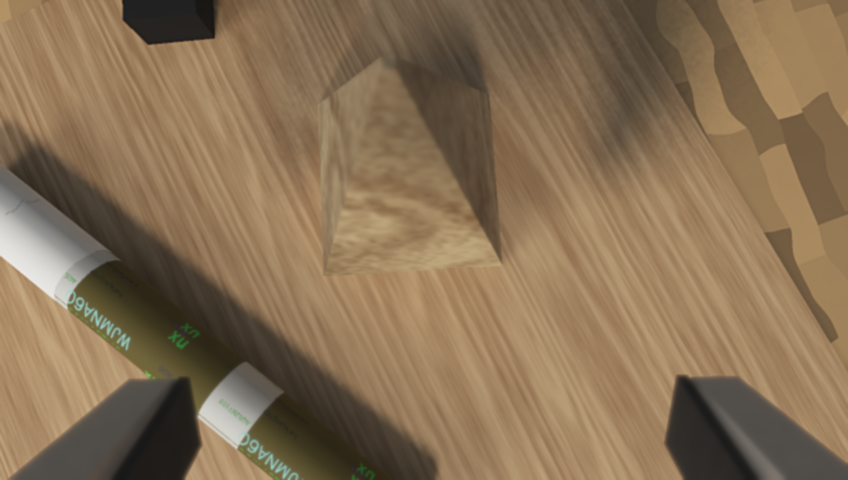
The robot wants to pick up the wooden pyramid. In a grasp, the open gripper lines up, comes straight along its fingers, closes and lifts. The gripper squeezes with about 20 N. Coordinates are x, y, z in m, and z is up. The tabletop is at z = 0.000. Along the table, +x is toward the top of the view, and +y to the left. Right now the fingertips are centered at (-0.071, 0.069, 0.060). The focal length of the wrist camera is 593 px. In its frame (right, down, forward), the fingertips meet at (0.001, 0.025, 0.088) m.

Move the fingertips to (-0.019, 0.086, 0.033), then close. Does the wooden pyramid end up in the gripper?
Yes.

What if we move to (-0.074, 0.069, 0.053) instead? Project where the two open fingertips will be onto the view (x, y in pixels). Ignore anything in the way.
(211, 428) and (654, 427)
